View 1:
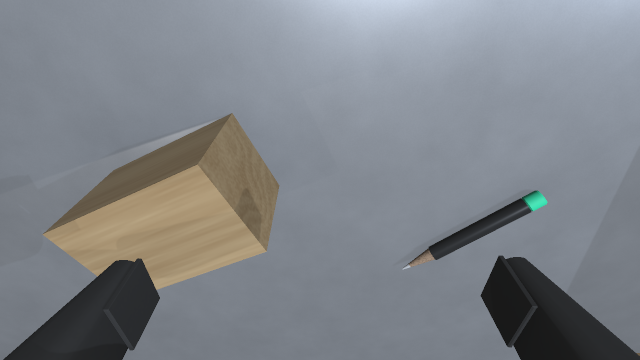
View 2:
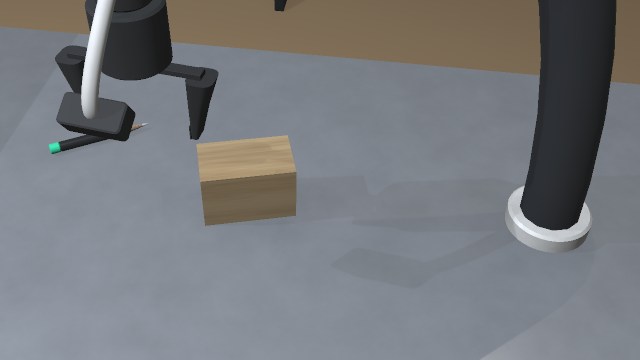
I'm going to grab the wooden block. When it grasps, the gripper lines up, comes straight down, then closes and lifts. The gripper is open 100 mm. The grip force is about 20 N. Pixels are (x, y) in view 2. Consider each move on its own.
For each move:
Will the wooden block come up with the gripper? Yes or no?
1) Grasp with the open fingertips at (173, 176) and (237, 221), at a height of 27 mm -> No
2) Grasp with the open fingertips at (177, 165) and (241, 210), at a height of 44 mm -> No
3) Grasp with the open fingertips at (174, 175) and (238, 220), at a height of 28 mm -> No
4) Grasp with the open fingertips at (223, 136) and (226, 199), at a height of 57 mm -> Yes
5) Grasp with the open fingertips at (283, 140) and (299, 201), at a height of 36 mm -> Yes
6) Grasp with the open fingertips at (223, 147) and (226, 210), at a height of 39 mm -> Yes
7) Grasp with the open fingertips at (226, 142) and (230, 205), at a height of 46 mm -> Yes
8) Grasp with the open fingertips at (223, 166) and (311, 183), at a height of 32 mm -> No
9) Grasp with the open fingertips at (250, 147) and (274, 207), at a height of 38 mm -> Yes
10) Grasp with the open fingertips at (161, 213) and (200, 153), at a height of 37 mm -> No
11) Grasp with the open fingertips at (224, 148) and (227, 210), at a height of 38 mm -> Yes
